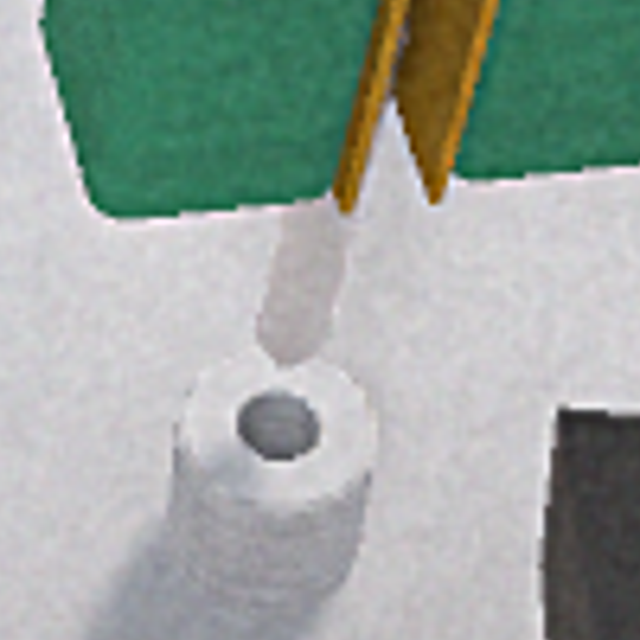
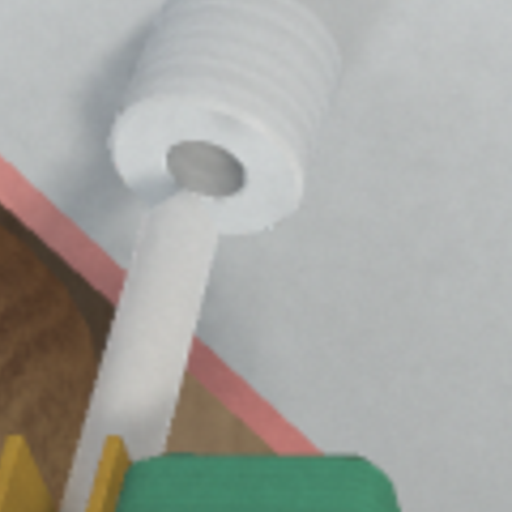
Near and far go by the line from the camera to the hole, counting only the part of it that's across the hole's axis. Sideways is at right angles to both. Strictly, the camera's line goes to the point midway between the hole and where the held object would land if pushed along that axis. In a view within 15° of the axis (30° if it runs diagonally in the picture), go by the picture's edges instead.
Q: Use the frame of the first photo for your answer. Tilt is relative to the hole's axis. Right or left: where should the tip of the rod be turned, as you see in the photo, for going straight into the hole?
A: right
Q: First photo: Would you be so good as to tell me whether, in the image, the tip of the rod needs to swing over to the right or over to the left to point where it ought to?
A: It needs to swing 4° over to the right.
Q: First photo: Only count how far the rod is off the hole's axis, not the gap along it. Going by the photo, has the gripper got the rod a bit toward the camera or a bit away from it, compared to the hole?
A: A bit away from the camera, 1.7 mm.
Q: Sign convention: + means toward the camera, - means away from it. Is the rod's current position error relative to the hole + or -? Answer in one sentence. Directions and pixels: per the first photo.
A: The error is -.
